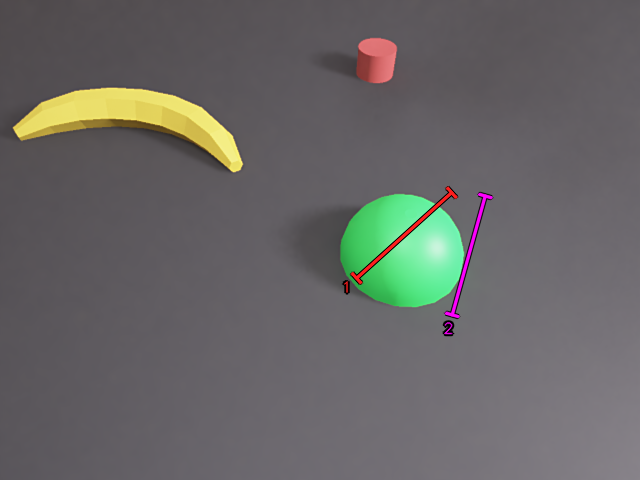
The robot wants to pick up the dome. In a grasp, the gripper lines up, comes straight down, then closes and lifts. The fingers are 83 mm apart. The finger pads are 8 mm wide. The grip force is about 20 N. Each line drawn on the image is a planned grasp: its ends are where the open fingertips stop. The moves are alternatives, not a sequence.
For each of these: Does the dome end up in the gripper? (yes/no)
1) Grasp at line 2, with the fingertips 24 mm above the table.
no
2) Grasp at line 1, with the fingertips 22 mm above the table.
no
